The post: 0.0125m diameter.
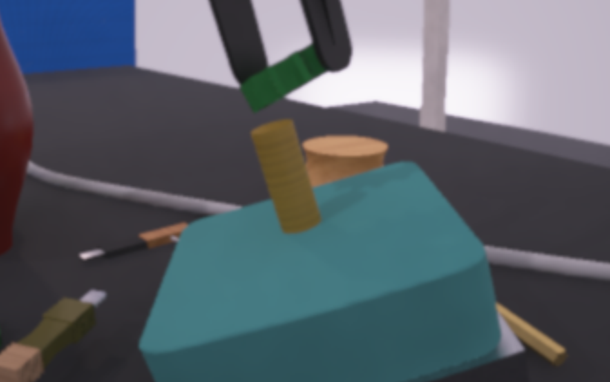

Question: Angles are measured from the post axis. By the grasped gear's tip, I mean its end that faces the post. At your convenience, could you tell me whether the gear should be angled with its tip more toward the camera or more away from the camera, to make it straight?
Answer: Away

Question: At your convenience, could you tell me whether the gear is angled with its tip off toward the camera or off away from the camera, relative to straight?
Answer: Toward

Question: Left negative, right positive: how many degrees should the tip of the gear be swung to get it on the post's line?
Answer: -13°

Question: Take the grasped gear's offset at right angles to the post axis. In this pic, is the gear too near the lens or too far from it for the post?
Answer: Too far

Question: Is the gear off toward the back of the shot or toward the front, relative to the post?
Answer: Toward the back

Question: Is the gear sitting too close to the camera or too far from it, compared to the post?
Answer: Too far

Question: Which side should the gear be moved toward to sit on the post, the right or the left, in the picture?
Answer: left
